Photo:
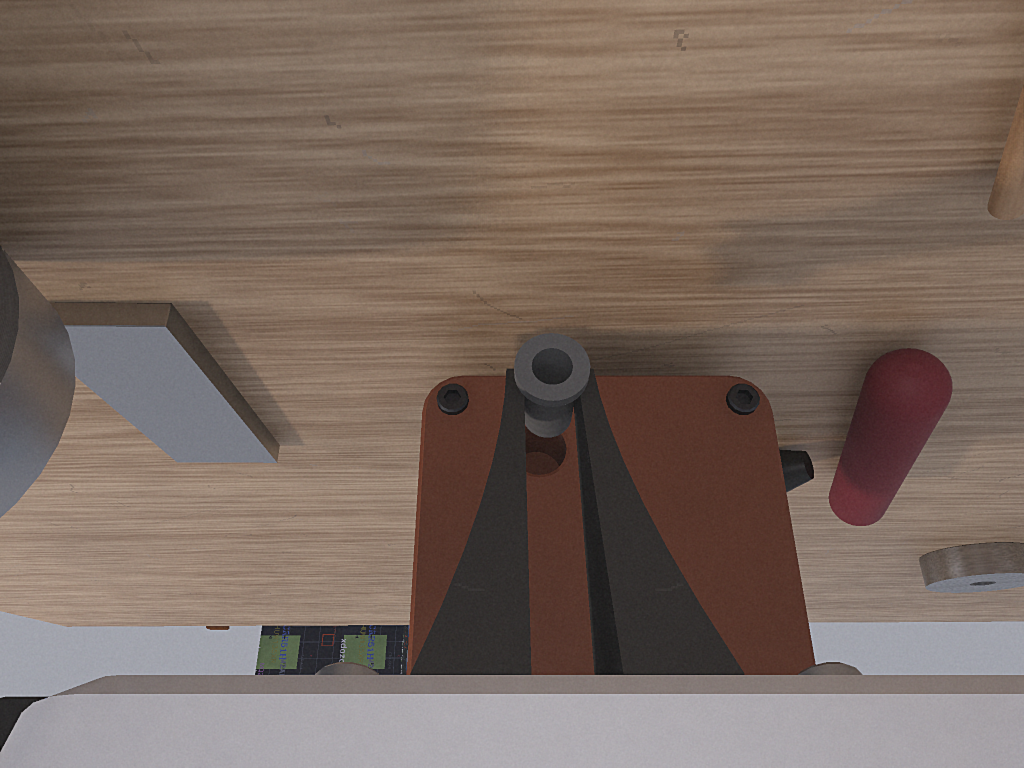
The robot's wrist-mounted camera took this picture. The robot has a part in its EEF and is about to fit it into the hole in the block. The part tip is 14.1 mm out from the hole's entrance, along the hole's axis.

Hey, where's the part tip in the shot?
(547, 414)
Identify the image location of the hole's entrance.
(538, 447)
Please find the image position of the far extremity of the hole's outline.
(541, 421)
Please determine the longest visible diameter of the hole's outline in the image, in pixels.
55
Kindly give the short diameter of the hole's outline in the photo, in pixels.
51
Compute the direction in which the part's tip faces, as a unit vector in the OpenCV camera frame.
[0.00, 0.44, 0.90]
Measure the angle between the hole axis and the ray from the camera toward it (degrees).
21
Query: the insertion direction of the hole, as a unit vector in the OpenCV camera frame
[0.00, 0.44, 0.90]
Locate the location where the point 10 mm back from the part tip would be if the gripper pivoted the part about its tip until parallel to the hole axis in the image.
(550, 386)
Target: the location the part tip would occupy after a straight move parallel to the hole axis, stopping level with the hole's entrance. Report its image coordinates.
(543, 447)
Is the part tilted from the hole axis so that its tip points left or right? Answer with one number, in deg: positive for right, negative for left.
0
